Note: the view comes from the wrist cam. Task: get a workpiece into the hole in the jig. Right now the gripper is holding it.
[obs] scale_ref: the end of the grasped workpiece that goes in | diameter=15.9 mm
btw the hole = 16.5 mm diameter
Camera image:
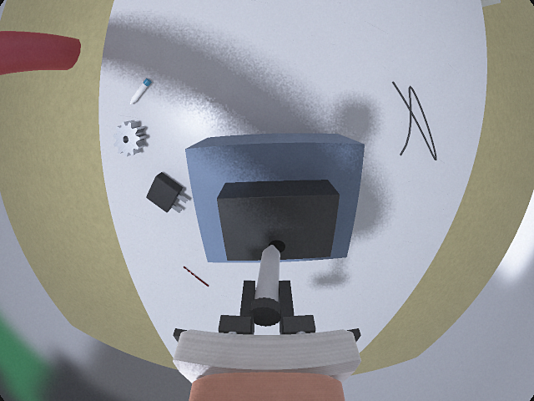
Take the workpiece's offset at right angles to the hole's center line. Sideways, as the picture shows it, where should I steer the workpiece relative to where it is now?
Further right

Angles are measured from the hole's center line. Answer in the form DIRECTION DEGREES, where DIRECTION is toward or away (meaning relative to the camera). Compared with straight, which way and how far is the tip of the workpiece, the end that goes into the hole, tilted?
away 6

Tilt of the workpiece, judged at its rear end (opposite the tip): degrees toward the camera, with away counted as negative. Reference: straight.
6°

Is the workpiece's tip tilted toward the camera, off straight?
No.

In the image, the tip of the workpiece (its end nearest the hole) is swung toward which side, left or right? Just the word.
right

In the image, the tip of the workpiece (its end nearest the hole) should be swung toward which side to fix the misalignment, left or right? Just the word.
left

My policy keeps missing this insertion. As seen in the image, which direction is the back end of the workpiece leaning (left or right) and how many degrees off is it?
Left, 4 degrees
